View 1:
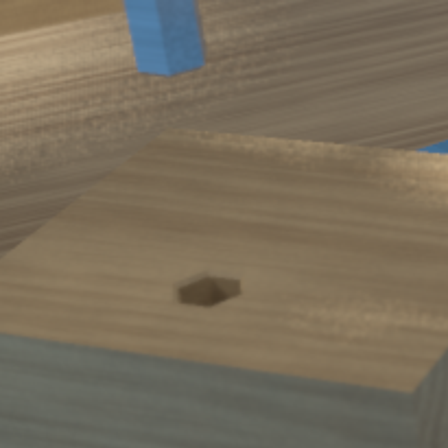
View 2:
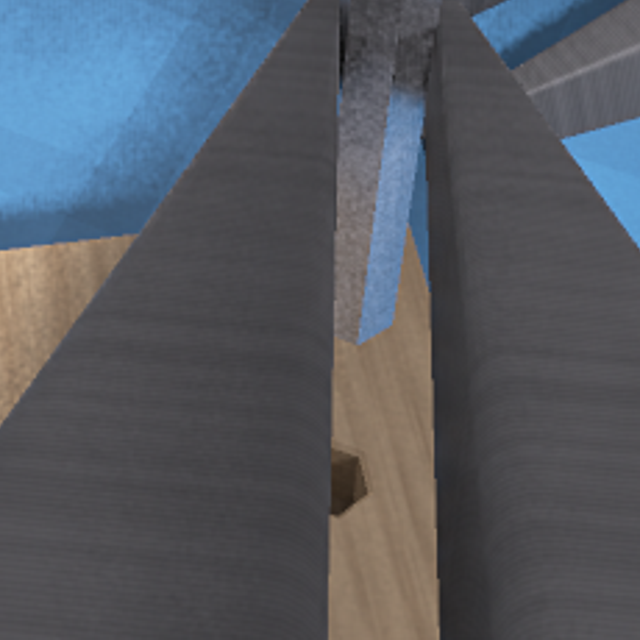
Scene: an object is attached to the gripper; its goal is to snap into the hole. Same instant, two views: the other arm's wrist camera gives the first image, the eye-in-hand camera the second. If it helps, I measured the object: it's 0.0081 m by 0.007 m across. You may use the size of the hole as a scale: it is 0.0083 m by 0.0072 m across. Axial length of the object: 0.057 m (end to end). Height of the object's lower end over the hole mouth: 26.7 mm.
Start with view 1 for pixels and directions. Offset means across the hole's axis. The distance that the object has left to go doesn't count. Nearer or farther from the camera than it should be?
nearer

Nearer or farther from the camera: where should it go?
farther

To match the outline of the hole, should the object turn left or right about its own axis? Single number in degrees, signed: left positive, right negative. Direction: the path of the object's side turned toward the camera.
-5

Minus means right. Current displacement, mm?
-0.7 mm

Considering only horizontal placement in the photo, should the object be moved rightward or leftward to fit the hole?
It should be moved leftward.
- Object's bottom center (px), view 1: (173, 65)
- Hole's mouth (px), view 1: (208, 288)
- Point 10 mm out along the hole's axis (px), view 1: (193, 208)
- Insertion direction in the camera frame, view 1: [0.07, 0.80, 0.60]
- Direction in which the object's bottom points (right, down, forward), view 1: [0.07, 0.80, 0.60]
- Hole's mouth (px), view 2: (328, 477)
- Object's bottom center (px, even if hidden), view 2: (350, 311)
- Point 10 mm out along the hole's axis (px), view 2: (335, 423)
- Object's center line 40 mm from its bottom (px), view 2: (387, 17)
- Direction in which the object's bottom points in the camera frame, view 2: [0.00, 0.70, 0.71]
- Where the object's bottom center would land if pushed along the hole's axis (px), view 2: (331, 465)
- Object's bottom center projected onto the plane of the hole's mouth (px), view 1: (216, 291)
